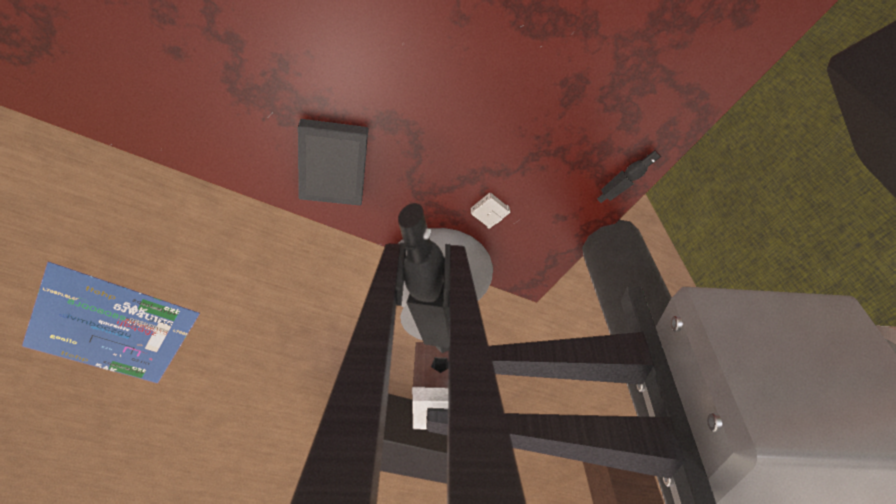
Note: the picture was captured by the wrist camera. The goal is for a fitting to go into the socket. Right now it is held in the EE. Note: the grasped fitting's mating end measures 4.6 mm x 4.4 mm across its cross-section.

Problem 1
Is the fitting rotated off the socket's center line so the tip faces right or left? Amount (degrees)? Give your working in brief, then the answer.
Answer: Tip at (444, 346)
50 mm back along its center line: (412, 221)
If it were straight, that would be at (450, 205)
The difference has a component of 37.3 px left
At about 4.74 px/mm, that's 37.3 / 4.74 = 7.9 mm
Its back end leans asin(7.9 / 50) = 9° that way, so its tip points right
Answer: right, 9°
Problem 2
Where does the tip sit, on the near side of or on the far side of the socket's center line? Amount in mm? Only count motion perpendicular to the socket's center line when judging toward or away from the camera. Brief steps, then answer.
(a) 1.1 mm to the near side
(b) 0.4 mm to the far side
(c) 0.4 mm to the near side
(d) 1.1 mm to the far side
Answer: Tip at (444, 346), socket at (440, 364)
Gap along the axis ≈ 10.4 mm
Pushed straight in, it lands at (443, 367)
Its miss has a component of 3.2 px to the near side
Scale that way ≈ 2.89 px/mm
Offset = 3.2 / 2.89 = 1.1 mm
Answer: a
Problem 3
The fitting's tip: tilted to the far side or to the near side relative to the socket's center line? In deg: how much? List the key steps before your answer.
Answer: Tip at (444, 346)
50 mm back along its center line: (412, 221)
If it were straight, that would be at (450, 205)
The difference has a component of 14.4 px to the near side
At about 3.02 px/mm, that's 14.4 / 3.02 = 4.8 mm
Its back end leans asin(4.8 / 50) = 6° that way, so its tip points to the far side
Answer: far side, 6°
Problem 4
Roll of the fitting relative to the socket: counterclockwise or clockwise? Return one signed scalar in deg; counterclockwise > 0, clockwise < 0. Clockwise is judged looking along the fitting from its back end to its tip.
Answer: -14
